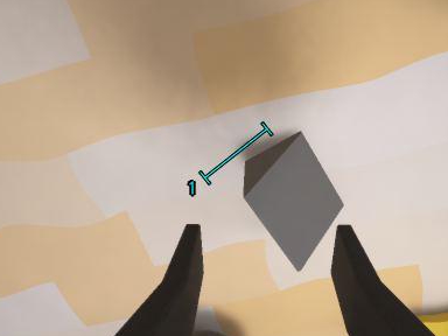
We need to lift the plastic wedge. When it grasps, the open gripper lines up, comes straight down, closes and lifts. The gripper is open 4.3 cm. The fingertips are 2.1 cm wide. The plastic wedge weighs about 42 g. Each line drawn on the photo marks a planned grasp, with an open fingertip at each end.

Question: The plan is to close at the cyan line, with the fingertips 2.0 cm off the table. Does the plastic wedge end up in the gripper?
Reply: No.
